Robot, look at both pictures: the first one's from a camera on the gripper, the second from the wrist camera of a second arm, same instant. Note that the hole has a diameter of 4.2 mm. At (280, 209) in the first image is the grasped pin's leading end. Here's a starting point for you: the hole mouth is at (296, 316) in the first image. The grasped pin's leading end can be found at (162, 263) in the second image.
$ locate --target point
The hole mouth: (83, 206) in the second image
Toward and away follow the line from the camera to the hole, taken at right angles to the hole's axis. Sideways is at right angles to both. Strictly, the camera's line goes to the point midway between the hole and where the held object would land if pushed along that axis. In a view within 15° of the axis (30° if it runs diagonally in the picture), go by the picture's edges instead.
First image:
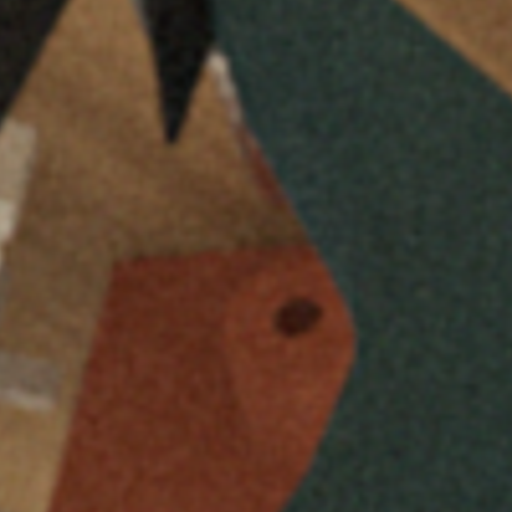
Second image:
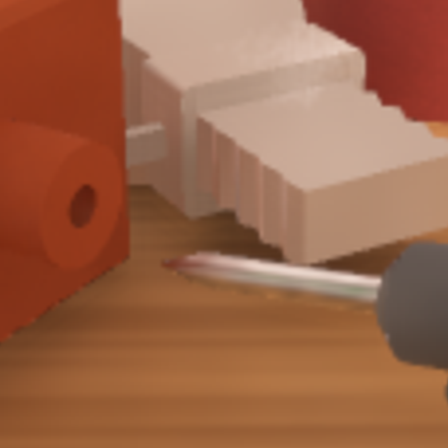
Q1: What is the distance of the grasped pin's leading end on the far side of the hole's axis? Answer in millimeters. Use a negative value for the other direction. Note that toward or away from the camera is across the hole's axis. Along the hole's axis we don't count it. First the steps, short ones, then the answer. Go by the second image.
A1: The second image: leading end at (162, 263), hole at (83, 206)
The first image: leading end at (280, 209), hole at (296, 316)
Let g be the gap along the axis, d the offset away from the second image's camera, and s the offset downward in the second image
s ≈ 2.9 mm
In the second image it looks 8.5 mm out along the axis: 0.82 g + 0.57 d - 0.01 s = 8.5
In the first image it looks 1.1 mm across the axis (right is positive): -0.62 d + 0.79 s = 1.1
Solving: g = 9.1 mm, d = 1.9 mm
So: 1.9

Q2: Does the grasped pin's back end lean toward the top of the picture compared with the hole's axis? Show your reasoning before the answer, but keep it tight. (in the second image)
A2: Leading end at (162, 263)
20 mm back along its center line: (349, 292)
If it were straight, that would be at (351, 322)
The difference has a component of 28.3 px toward the top of the picture
At about 11.66 px/mm, that's 28.3 / 11.66 = 2.4 mm
Its back end leans asin(2.4 / 20) = 7° that way, so its leading end points toward the bottom of the picture
So: yes

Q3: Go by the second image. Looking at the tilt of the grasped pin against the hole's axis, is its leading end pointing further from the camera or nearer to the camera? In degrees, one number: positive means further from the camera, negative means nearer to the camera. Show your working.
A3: If it were straight, the grasped pin would be seen about 58° from end-on
It's seen about 54° from end-on
Its back end leans 58 - 54 = 4° nearer to the camera, so its leading end points further from the camera
So: 4
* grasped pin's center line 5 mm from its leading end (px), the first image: (268, 173)
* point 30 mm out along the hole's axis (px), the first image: (224, 51)
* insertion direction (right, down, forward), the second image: [-0.81, -0.23, 0.54]
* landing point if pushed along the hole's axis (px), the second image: (85, 239)
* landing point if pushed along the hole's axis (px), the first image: (300, 283)
